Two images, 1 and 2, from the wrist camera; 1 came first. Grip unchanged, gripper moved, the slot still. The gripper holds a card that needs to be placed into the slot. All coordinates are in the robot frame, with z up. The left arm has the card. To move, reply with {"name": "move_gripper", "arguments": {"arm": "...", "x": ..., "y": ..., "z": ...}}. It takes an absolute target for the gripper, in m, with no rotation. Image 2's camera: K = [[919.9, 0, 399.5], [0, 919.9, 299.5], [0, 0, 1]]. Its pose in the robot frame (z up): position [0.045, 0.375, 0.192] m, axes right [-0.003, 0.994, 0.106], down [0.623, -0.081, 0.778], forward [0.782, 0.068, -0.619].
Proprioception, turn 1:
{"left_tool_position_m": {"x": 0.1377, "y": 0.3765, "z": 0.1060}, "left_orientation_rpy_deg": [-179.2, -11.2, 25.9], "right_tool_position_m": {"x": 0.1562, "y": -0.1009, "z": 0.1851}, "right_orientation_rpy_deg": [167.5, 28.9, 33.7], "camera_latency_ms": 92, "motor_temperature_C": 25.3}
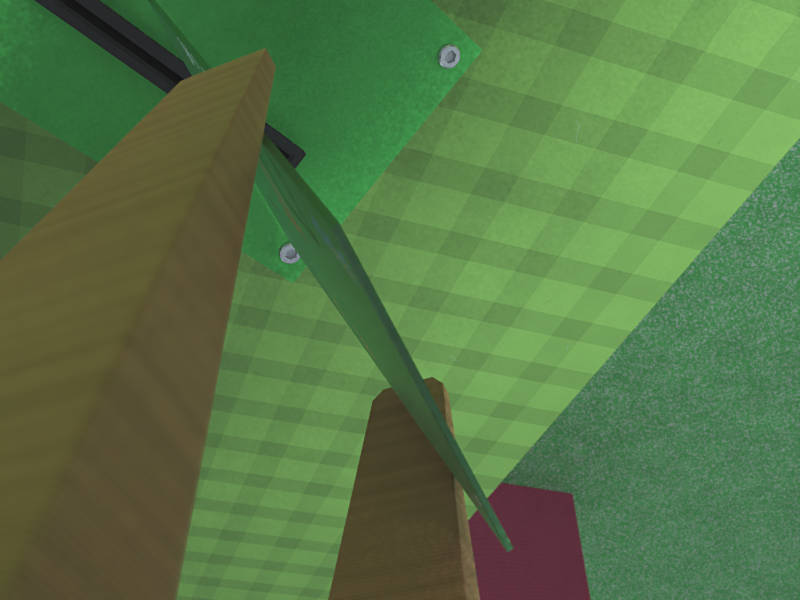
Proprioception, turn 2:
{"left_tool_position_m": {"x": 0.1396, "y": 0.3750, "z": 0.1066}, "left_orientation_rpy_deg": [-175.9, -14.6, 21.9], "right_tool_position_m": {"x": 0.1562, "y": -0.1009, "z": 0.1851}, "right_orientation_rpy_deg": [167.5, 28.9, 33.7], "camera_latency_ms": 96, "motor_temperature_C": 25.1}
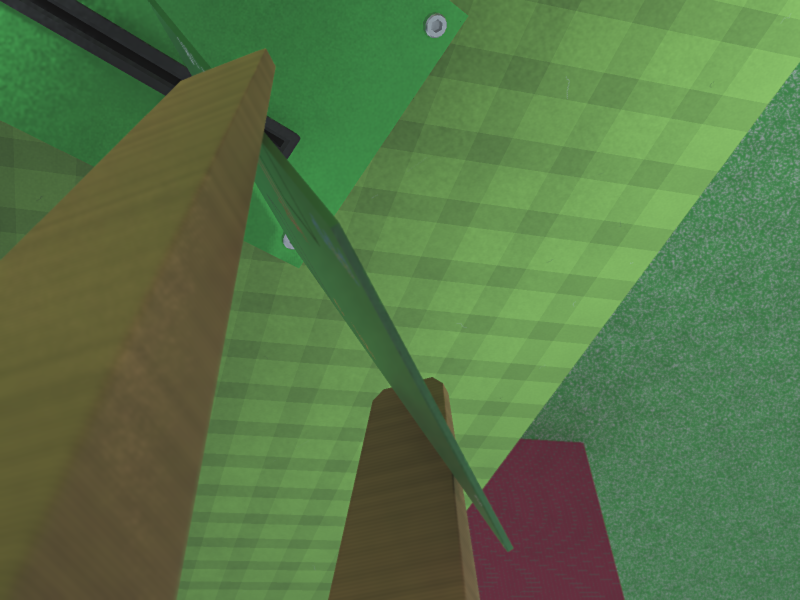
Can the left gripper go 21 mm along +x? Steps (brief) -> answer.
Now at {"x": 0.1396, "y": 0.3750, "z": 0.1066}
Move by {"x": 0.0210, "y": 0.0000, "z": 0.0000}
x: 0.1396 + 0.0210 = 0.1606
y: 0.3750 + 0.0000 = 0.3750
z: 0.1066 + 0.0000 = 0.1066
So: {"name": "move_gripper", "arguments": {"arm": "left", "x": 0.1606, "y": 0.3750, "z": 0.1066}}
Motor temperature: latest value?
25.1 C
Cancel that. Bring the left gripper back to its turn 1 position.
{"name": "move_gripper", "arguments": {"arm": "left", "x": 0.1377, "y": 0.3765, "z": 0.1060}}
